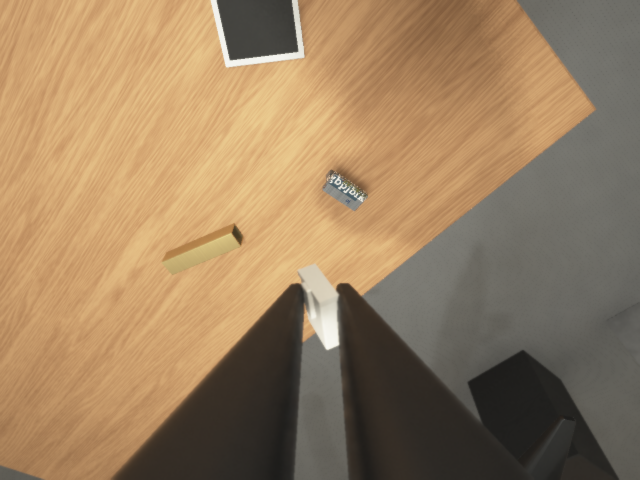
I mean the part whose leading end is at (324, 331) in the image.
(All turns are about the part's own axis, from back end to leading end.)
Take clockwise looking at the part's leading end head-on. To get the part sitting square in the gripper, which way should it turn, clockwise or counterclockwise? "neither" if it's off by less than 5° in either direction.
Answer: Counterclockwise
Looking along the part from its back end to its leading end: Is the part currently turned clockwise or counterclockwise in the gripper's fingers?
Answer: Counterclockwise
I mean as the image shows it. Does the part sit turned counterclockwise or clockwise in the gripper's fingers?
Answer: Counterclockwise
